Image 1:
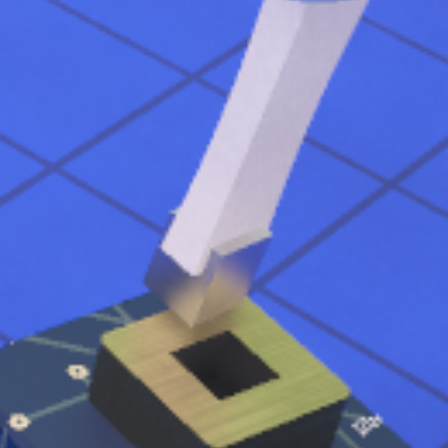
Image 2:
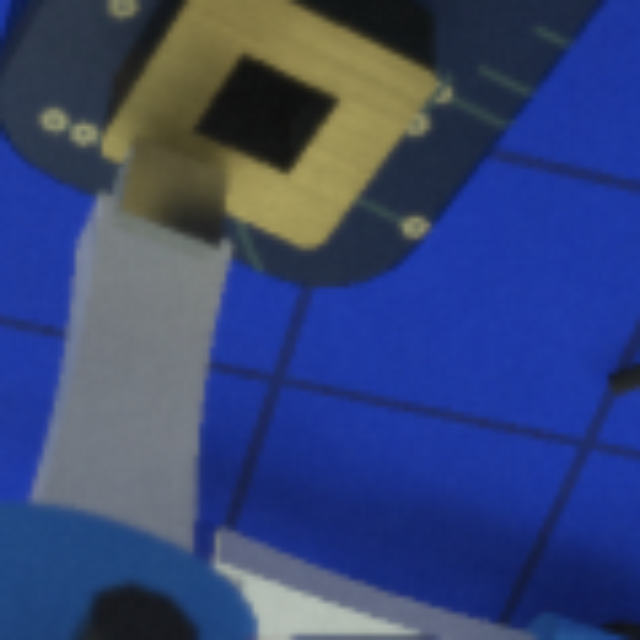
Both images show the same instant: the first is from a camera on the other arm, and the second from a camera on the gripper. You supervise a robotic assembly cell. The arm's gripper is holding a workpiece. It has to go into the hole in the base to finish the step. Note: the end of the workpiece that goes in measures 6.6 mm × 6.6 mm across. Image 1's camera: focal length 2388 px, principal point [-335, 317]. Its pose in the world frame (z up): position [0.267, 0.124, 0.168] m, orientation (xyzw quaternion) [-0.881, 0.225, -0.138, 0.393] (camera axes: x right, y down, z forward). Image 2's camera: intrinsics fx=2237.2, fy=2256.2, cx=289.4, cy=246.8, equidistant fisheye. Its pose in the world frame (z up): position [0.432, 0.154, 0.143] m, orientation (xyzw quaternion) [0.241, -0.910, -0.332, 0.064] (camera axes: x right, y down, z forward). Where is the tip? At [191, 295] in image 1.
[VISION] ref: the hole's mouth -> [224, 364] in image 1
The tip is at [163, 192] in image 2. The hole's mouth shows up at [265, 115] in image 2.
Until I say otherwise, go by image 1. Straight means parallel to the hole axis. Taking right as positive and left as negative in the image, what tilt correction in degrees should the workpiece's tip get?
6°

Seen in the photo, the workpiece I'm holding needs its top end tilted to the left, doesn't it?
Yes

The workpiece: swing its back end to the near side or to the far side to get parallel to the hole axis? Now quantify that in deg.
far side, 1 degree

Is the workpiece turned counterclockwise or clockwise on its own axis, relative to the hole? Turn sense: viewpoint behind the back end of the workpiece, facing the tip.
counterclockwise

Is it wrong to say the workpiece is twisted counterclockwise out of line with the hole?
No

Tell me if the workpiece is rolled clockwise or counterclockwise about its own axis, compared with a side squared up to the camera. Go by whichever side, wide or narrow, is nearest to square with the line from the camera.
clockwise

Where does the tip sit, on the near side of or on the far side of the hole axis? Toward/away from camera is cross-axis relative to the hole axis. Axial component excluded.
far side

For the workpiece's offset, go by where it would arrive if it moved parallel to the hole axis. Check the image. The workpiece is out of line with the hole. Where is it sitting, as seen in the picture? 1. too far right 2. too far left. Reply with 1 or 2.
2

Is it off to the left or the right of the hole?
left

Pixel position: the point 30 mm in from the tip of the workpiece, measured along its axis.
[301, 35]

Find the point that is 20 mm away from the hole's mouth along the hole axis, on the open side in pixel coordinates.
[277, 187]

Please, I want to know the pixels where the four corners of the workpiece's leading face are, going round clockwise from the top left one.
[141, 283], [191, 262], [241, 306], [191, 329]

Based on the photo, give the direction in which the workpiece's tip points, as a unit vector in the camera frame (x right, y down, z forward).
[-0.15, 0.71, 0.69]

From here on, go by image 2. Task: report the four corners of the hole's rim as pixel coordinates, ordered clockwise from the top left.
[242, 51], [341, 99], [287, 176], [190, 131]

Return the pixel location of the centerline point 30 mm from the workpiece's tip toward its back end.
[113, 491]

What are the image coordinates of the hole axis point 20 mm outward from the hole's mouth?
[247, 326]

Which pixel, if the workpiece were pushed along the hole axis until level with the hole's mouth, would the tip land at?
[164, 186]

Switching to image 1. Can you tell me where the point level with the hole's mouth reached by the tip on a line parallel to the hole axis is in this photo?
[190, 300]
